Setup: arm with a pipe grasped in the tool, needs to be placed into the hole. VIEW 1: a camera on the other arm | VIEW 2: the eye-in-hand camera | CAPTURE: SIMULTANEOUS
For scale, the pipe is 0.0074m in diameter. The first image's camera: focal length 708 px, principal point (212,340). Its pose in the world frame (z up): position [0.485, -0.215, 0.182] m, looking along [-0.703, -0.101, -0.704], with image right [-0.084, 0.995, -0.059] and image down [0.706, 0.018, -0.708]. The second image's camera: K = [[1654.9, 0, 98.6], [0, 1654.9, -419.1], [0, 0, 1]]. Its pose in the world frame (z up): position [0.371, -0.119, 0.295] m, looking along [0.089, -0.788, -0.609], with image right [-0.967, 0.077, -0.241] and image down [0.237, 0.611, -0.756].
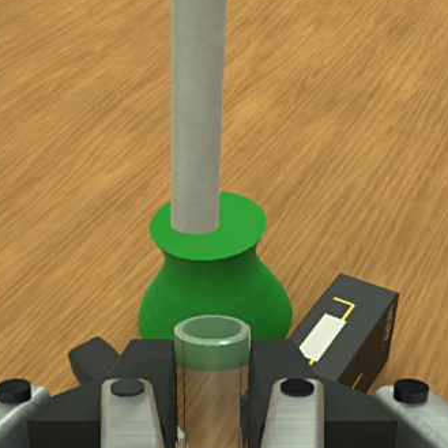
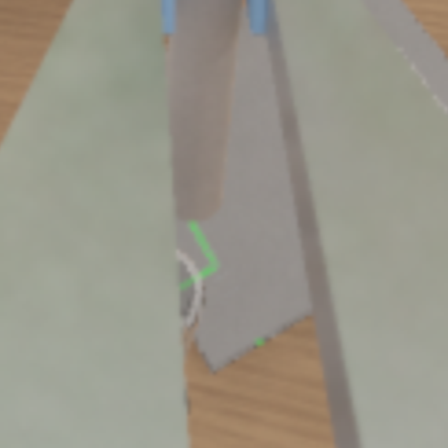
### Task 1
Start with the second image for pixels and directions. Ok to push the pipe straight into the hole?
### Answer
No. Swing the pipe's rear end 7° right and 6° to the far side, pivoting on its leading end. Shift the pipe 0.003 m to the near side. Then guide it straight in.
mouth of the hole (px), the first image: (212,327)
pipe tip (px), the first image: (194,224)
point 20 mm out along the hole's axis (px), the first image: (212,204)
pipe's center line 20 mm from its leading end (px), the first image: (197,90)
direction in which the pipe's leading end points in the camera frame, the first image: [-0.03, 0.85, 0.52]
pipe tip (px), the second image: (192,192)
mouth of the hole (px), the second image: (156,287)
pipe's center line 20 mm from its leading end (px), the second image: (198,102)
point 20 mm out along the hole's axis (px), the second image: (185,198)
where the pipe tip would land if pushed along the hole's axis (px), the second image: (168,264)
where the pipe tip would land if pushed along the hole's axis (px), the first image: (195,323)
